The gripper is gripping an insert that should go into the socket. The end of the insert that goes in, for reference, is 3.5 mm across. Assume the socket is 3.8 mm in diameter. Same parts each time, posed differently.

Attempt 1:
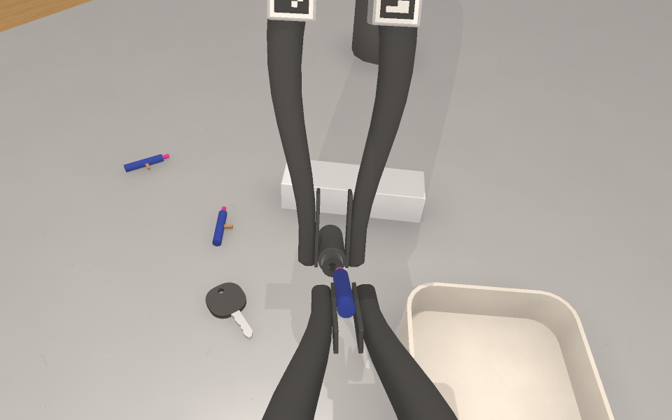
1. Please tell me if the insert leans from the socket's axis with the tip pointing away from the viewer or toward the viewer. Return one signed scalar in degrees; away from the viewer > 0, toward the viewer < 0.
+3

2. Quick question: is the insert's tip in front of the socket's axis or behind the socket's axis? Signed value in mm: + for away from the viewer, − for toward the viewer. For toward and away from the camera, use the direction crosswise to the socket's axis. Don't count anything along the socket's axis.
+0.5

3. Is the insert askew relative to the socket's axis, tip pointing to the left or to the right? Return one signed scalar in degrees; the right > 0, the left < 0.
-1

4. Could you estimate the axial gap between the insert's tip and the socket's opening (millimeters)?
2.9 mm

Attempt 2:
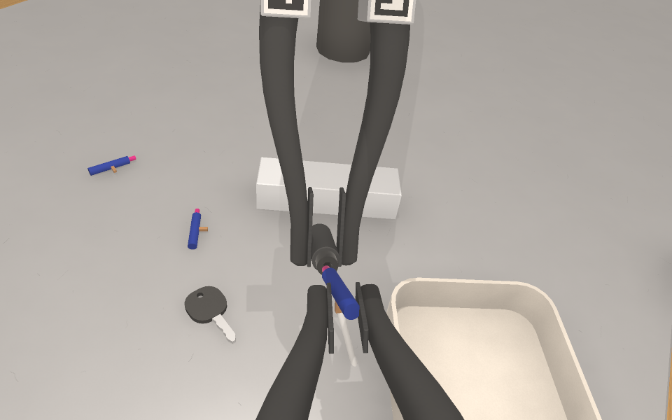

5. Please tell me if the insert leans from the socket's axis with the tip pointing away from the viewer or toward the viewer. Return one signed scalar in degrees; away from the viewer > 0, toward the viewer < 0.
-2

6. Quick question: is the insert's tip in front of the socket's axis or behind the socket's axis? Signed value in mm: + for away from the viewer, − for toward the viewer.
+0.1

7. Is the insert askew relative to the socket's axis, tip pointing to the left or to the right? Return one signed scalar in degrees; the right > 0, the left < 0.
-8

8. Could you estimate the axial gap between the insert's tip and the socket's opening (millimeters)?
2.2 mm

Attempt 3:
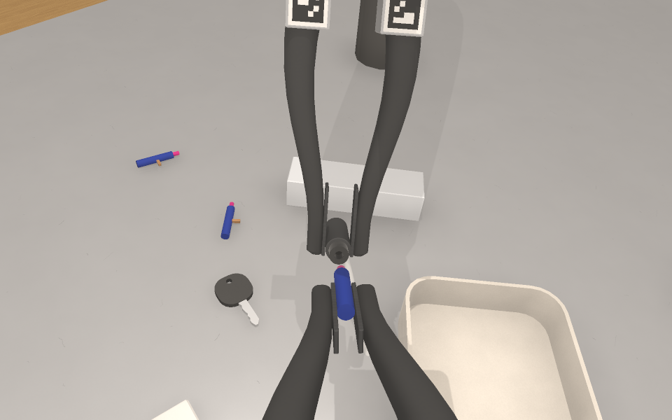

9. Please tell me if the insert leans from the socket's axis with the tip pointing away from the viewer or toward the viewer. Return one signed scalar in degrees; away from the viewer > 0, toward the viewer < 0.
0

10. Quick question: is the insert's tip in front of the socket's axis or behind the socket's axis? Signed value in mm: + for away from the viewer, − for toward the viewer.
-2.7

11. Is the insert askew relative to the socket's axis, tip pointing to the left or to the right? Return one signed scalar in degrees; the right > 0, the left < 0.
0

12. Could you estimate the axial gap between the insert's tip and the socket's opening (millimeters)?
20.8 mm

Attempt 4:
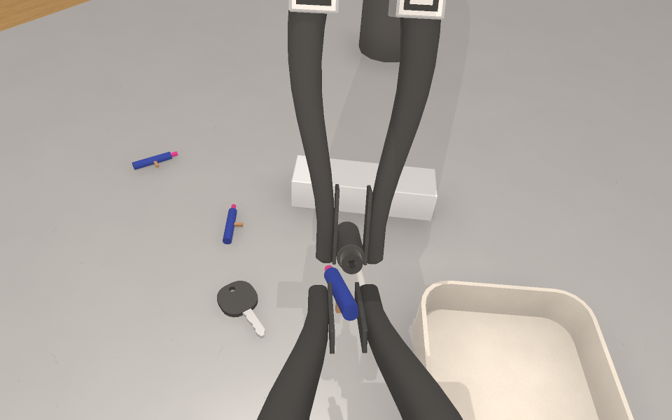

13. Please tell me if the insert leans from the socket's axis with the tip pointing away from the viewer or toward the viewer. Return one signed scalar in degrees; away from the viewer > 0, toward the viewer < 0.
-2

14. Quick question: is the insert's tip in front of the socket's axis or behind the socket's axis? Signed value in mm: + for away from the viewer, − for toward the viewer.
+0.5

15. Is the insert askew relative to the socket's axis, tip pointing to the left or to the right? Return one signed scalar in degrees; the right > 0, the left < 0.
-11

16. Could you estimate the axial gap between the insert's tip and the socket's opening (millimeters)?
0.5 mm

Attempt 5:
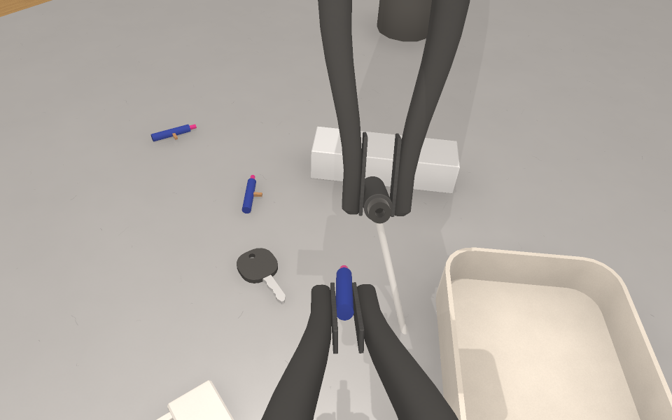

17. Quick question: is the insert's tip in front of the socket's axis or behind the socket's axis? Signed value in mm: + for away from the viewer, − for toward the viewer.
+20.7

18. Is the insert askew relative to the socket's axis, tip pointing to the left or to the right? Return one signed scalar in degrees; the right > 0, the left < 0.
+1

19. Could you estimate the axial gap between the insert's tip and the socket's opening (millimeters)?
1.2 mm

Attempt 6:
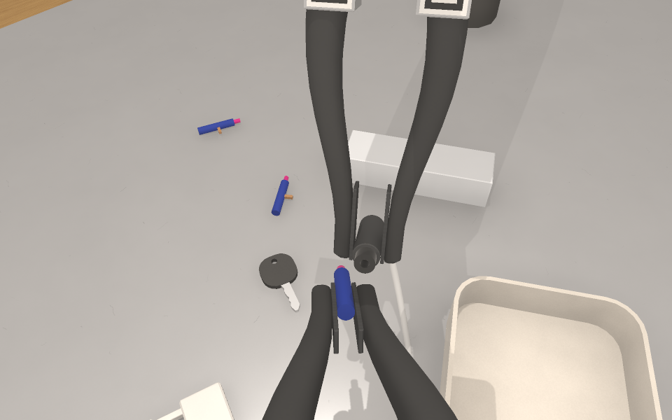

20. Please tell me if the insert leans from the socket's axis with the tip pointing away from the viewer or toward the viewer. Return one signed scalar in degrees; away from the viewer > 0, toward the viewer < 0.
+8

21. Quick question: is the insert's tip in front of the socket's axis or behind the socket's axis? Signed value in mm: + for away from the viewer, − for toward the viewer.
+4.4

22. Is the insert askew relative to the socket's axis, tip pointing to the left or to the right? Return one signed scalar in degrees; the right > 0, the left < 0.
-10

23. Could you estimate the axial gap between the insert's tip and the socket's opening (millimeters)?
1.0 mm

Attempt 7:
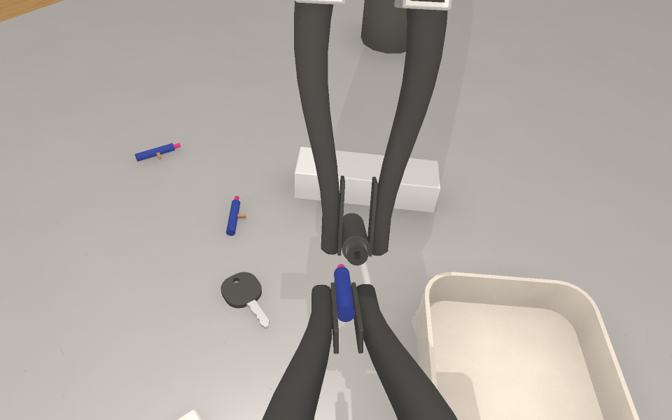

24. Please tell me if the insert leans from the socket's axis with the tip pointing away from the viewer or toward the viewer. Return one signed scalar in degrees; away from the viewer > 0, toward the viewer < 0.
-1

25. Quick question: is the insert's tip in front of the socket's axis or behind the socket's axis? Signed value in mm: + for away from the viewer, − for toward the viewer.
+3.3

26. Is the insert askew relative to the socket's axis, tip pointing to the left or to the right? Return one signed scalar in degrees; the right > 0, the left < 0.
0

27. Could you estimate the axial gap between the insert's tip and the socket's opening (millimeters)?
2.0 mm

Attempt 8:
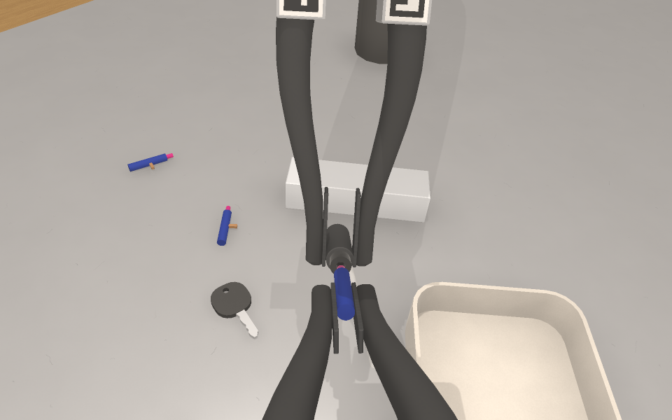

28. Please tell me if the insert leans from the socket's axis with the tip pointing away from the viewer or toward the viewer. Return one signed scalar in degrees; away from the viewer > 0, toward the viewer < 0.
0

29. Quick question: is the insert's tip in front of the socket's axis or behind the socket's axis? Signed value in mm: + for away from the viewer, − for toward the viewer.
0.0

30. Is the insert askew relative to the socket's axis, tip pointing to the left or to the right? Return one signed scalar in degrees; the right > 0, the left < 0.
0

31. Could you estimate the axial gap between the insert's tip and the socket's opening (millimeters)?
2.4 mm
